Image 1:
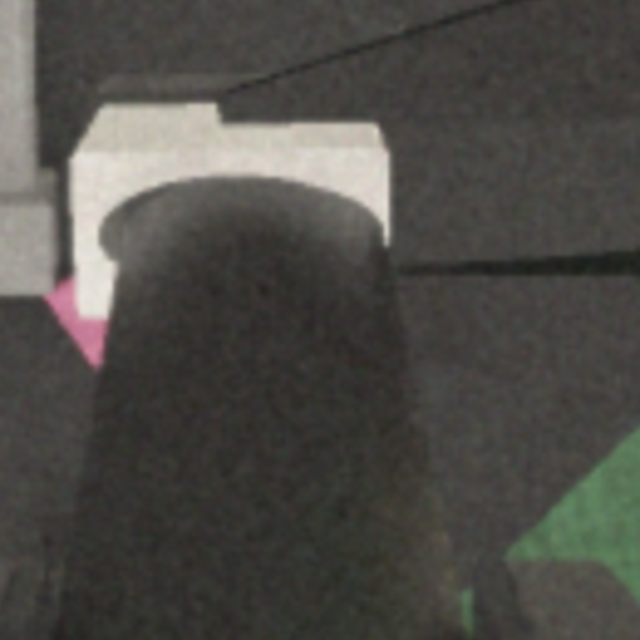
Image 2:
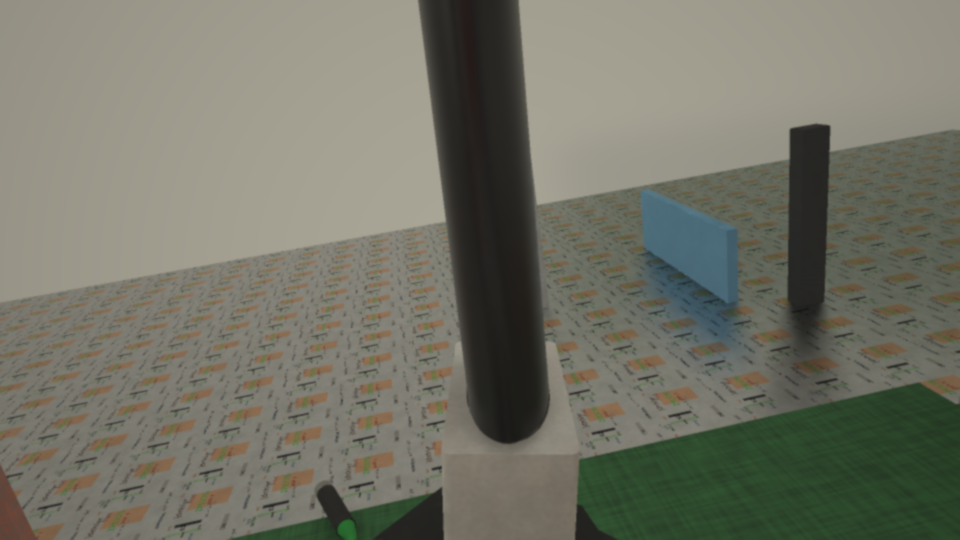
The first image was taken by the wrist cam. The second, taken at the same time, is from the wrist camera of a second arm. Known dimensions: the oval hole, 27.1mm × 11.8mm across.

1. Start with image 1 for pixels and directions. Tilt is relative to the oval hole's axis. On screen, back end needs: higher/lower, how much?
Higher, 6°
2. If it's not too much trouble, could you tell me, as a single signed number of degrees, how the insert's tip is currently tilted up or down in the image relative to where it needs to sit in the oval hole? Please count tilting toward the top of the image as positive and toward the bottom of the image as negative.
+6°
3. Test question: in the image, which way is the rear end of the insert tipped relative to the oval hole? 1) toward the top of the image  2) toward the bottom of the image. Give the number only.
2
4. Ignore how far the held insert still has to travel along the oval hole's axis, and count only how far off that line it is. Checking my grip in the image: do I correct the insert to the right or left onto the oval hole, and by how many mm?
Left, 2.2 mm
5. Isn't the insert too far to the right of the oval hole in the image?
Yes
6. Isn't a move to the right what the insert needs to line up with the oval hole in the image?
No
